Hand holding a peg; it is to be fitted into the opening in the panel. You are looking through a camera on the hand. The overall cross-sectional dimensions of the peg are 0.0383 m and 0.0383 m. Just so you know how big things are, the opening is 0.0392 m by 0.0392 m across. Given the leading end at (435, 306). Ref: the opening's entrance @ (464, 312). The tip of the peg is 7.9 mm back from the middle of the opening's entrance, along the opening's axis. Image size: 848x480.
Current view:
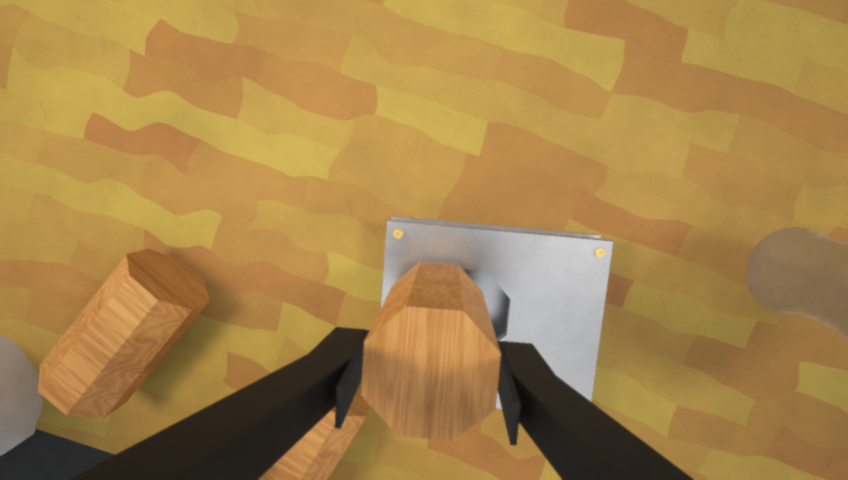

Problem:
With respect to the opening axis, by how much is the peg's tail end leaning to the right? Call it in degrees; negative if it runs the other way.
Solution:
0
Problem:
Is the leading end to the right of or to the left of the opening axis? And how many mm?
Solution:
Left, 12.3 mm
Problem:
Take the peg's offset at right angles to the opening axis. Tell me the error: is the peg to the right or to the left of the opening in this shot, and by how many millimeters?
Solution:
To the left, 12.3 millimeters
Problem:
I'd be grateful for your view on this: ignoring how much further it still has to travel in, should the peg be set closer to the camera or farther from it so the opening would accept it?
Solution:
farther
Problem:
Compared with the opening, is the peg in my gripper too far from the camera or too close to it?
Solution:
It's too close to the camera.
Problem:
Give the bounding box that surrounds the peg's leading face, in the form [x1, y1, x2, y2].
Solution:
[390, 261, 481, 350]
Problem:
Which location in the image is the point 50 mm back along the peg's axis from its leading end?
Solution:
(432, 348)
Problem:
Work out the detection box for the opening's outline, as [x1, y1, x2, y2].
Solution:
[419, 268, 510, 356]
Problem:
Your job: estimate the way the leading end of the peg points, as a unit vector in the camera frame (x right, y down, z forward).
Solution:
[0.06, -0.12, 0.99]
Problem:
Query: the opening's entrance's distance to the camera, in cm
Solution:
21.5 cm
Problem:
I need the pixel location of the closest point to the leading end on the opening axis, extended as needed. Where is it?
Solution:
(465, 318)
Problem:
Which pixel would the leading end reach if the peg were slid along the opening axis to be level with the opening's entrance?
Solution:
(436, 301)
